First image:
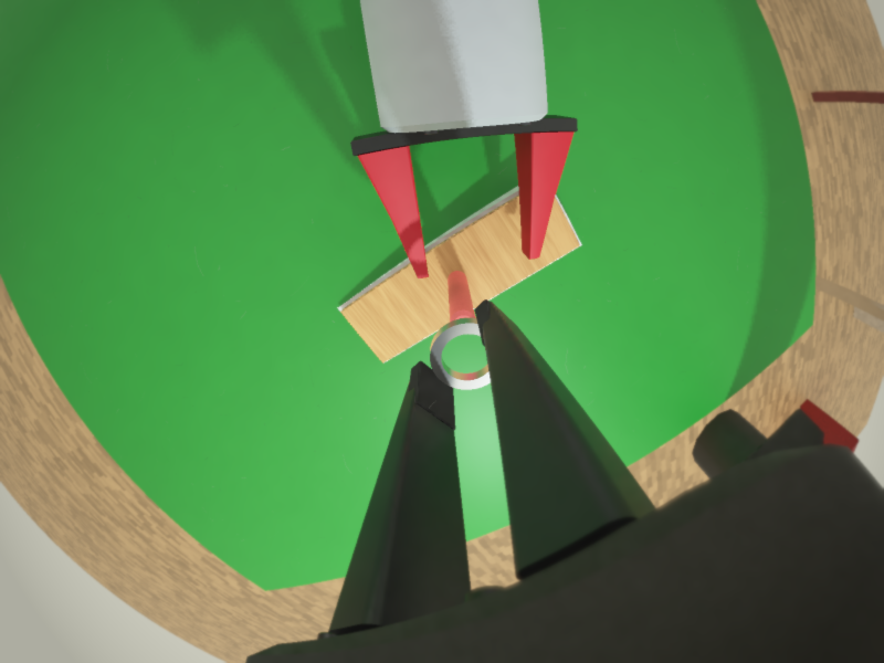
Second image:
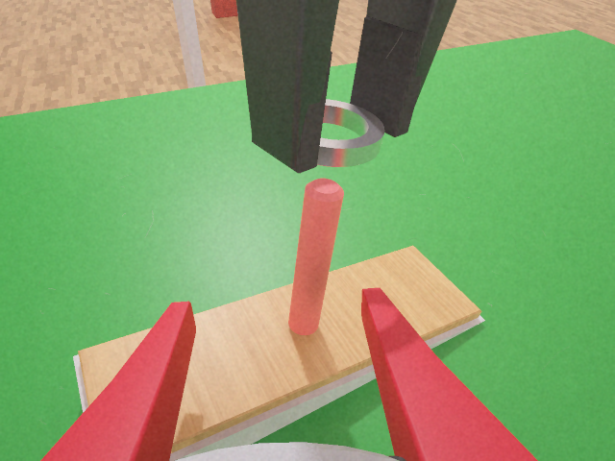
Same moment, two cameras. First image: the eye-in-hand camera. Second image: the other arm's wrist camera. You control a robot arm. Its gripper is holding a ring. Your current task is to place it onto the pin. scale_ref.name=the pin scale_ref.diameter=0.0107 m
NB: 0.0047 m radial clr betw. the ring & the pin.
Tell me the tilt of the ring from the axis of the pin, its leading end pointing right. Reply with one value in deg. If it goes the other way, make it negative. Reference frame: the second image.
0
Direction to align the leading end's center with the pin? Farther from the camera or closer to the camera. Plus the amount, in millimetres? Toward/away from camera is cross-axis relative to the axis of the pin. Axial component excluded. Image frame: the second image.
7.1 mm closer
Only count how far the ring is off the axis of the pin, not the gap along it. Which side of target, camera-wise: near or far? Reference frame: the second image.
Far.
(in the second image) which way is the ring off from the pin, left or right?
left
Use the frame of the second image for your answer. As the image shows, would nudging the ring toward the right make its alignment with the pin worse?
No
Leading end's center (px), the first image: (467, 351)
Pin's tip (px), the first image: (463, 323)
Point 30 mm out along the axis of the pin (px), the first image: (468, 362)
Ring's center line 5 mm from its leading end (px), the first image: (468, 357)
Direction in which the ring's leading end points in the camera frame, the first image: [0.01, -0.43, 0.90]
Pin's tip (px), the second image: (325, 185)
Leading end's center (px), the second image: (327, 139)
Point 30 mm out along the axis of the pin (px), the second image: (342, 75)
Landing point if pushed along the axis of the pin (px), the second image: (322, 171)
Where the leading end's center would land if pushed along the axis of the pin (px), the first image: (465, 339)
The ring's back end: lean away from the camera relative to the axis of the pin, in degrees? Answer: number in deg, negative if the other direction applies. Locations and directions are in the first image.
0
